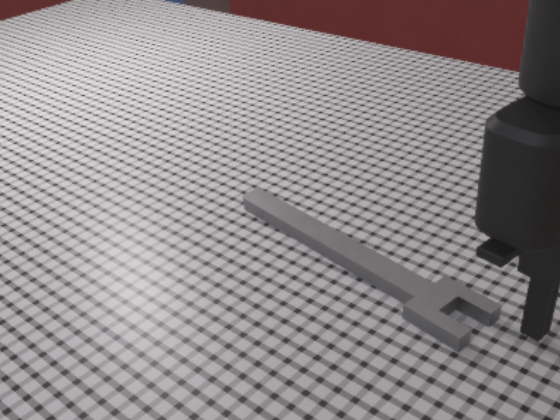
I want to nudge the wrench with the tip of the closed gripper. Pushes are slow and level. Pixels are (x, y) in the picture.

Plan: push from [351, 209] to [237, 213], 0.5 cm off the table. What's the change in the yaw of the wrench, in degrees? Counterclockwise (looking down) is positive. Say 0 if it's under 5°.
13
